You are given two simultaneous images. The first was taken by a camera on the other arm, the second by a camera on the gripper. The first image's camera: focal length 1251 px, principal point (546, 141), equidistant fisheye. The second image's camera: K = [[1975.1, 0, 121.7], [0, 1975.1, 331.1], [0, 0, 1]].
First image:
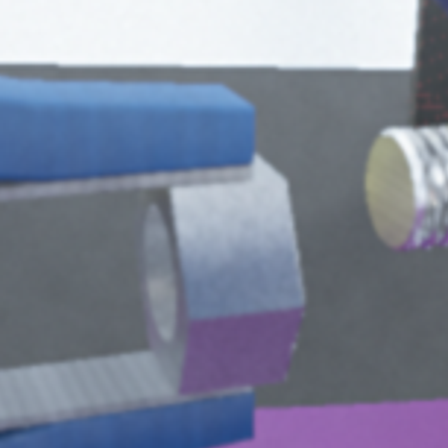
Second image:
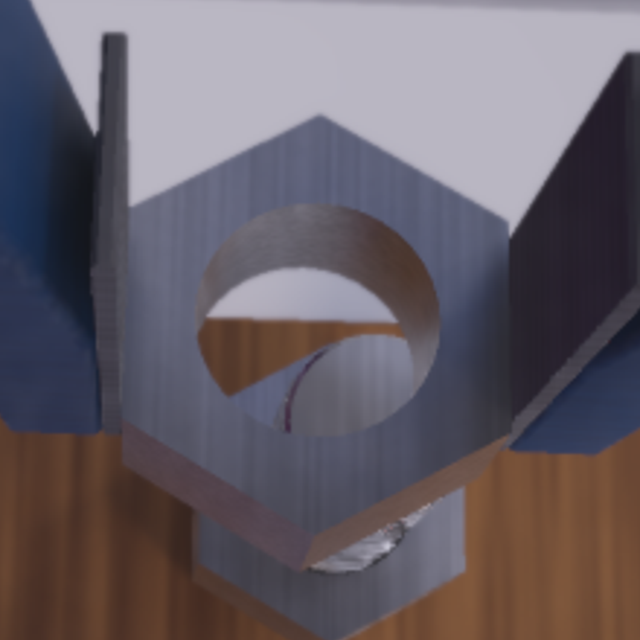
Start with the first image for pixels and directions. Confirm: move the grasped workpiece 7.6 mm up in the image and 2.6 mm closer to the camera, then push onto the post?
Not yet. Swing the grasped workpiece's rear end 3° closer to the camera, pivoting on its leading end. Then make that move, and push it straight on.
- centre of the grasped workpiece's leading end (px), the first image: (266, 262)
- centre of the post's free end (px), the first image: (390, 190)
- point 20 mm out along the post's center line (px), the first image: (241, 201)
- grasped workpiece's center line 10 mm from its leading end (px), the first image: (188, 270)
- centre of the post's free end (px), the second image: (378, 424)
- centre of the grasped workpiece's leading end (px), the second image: (301, 373)
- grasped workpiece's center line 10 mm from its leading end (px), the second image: (313, 333)
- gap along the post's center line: 16.6 mm
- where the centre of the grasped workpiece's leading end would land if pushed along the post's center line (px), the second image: (280, 420)
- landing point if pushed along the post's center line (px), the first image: (386, 250)
